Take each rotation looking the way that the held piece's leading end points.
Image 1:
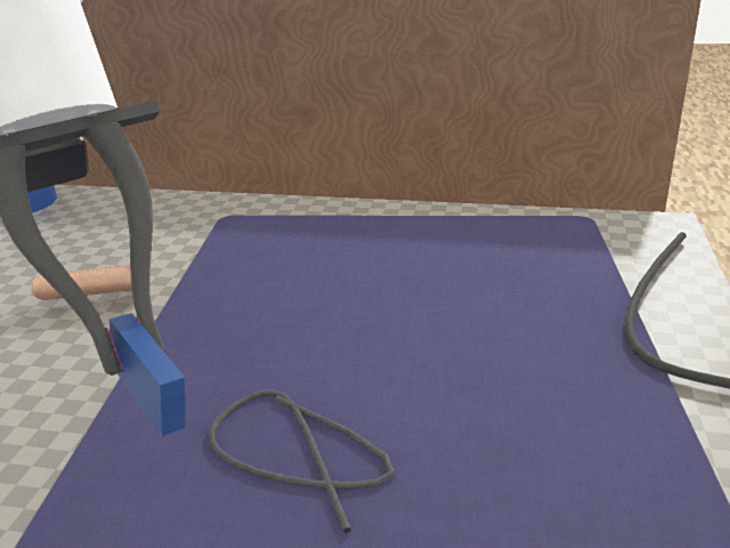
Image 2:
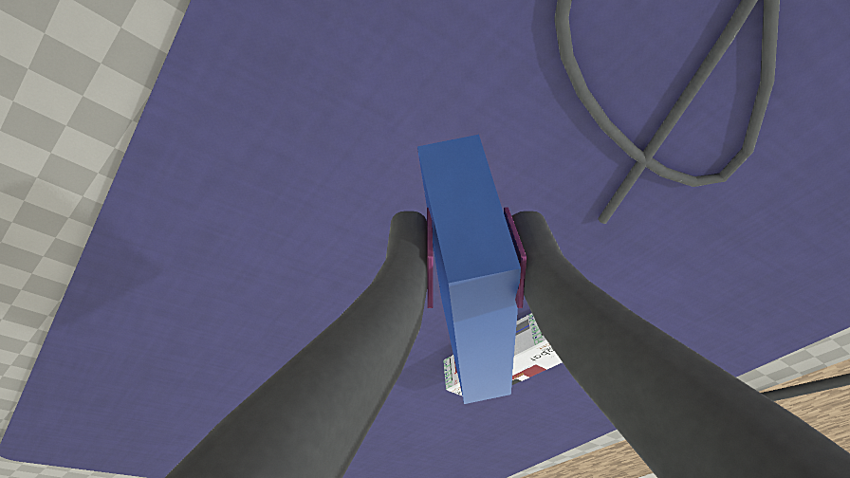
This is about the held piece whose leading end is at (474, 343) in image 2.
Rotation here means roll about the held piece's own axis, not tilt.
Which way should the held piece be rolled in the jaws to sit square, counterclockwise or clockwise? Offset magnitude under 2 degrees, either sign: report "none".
Clockwise
